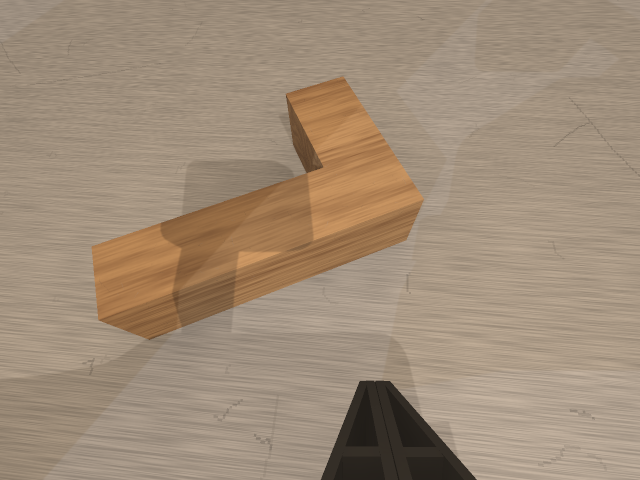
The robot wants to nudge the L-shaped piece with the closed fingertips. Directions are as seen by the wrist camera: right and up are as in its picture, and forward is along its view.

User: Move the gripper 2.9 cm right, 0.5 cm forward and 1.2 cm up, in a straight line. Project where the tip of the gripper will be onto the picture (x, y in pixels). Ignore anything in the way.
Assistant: (483, 357)

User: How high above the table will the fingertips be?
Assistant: 1.6 cm

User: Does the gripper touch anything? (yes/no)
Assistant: no

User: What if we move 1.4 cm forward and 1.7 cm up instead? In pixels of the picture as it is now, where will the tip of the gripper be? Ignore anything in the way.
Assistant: (365, 326)

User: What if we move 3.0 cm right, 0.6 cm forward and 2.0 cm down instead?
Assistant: (487, 477)

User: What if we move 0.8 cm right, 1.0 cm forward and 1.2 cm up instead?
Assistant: (397, 350)
